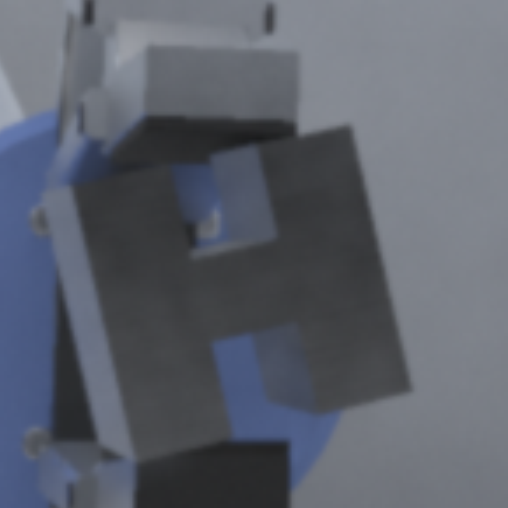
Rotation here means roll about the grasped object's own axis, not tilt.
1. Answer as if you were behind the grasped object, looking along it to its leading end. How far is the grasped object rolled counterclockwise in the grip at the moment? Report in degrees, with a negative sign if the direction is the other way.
-15
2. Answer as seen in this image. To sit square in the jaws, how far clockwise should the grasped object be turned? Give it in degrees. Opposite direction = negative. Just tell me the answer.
15
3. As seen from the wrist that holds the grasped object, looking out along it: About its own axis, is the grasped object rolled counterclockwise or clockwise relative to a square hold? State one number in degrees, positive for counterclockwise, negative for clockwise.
-15
